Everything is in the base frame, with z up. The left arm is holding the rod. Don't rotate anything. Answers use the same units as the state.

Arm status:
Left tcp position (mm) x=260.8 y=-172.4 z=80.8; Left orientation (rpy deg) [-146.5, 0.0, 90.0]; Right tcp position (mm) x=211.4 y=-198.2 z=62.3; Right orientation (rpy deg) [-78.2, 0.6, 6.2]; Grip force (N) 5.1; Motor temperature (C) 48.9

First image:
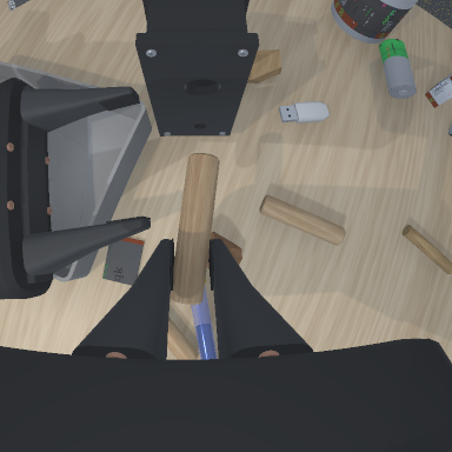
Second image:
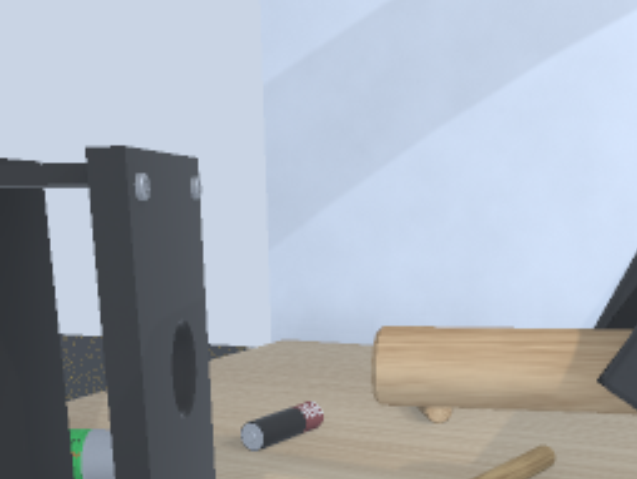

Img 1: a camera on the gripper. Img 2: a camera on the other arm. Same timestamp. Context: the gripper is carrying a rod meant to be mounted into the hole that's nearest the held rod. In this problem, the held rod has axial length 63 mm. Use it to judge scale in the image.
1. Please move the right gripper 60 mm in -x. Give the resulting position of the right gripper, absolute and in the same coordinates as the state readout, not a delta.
x=151.4 y=-198.2 z=62.3
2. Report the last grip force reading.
5.1 N
